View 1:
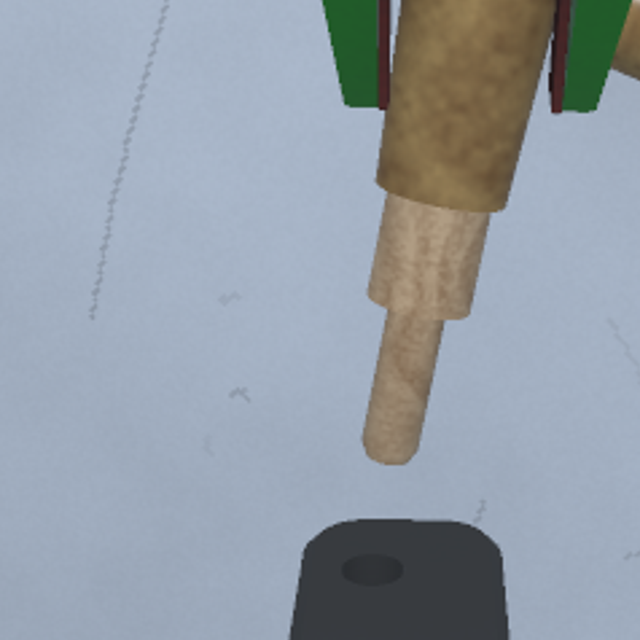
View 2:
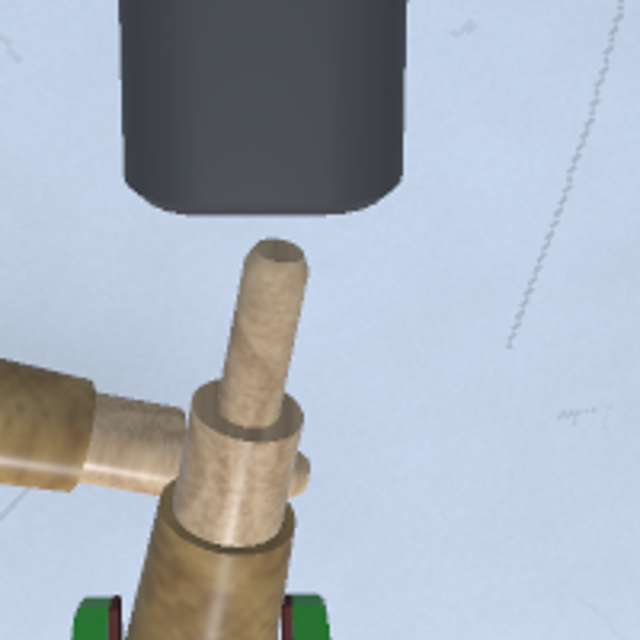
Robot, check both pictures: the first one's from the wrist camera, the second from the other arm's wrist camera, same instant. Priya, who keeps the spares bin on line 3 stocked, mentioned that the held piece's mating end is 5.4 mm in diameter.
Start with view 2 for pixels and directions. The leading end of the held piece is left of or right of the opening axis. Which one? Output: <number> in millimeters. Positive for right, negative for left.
-1.3

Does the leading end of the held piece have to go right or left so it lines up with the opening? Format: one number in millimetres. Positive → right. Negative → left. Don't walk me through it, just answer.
1.3

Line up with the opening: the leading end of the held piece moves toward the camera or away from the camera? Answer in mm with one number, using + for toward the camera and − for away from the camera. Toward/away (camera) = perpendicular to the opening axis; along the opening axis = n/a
-0.1

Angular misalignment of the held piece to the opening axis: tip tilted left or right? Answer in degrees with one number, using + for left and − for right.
-10

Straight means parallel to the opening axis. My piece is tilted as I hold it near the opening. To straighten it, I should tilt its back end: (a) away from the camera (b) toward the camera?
b

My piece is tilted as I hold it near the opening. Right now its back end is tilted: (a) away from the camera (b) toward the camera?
a
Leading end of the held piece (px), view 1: x=387, y=456
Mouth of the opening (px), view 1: x=372, y=569
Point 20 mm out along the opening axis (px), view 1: x=374, y=375
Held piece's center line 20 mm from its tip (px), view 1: x=428, y=253
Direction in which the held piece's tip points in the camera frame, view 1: [-0.20, 0.96, 0.20]
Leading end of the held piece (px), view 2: x=279, y=250
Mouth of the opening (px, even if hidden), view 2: x=295, y=113
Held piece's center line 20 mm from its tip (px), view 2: x=238, y=455
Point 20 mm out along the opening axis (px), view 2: x=294, y=340
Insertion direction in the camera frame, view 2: [0.00, -0.95, -0.31]
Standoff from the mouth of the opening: 11.8 mm
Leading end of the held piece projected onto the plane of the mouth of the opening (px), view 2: x=279, y=114
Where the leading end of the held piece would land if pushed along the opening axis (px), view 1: x=385, y=569

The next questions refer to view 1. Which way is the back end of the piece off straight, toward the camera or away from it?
Away from the camera, by 3°.

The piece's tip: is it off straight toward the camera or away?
Toward, by 3°.
